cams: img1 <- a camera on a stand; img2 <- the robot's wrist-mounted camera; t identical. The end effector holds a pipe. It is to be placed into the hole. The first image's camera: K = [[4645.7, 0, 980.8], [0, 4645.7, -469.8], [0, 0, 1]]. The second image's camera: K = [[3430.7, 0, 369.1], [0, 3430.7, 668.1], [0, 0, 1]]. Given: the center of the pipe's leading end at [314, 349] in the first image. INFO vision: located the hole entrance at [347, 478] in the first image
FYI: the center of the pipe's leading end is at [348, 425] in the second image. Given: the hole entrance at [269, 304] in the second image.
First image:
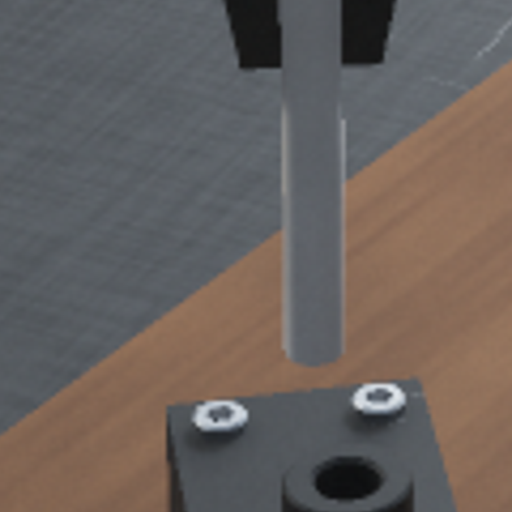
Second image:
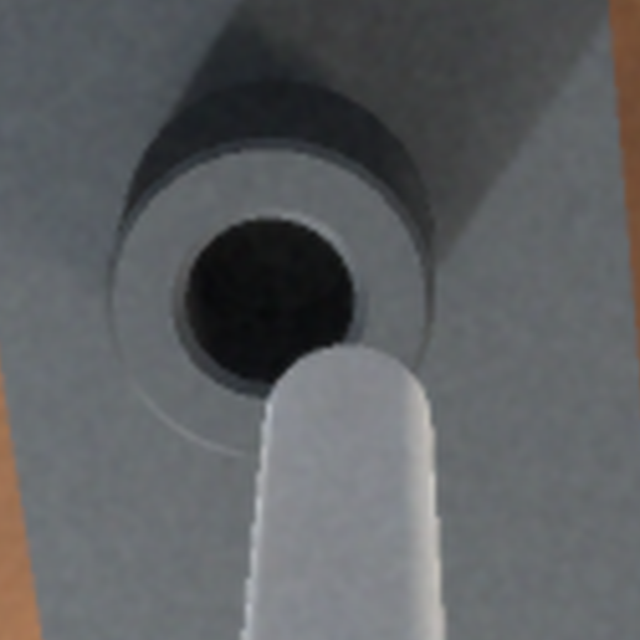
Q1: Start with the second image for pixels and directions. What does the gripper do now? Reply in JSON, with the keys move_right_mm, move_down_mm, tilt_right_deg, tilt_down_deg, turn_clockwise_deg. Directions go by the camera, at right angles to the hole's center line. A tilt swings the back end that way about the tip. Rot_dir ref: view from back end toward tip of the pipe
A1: {"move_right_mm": -3.3, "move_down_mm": -0.4, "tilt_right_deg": 0, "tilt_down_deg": 0, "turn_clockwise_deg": 0}
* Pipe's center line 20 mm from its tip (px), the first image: [312, 185]
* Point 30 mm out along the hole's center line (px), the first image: [345, 235]
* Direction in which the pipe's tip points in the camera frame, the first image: [-0.05, 0.92, 0.39]
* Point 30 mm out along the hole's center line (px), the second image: [245, 536]
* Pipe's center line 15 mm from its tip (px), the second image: [345, 557]
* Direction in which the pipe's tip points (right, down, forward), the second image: [0.00, -0.36, 0.93]
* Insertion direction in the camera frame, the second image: [0.00, -0.36, 0.93]
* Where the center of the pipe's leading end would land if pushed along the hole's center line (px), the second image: [350, 313]
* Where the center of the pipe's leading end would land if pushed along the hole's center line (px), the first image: [315, 477]
